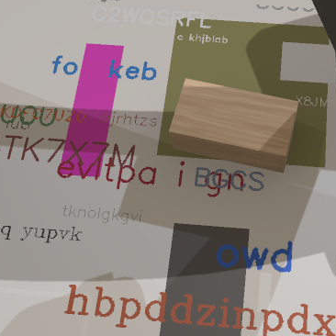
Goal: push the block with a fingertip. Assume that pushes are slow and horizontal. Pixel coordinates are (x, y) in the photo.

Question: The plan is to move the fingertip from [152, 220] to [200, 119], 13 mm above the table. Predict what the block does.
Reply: It slides, and turns clockwise by about 30° (seen from above).
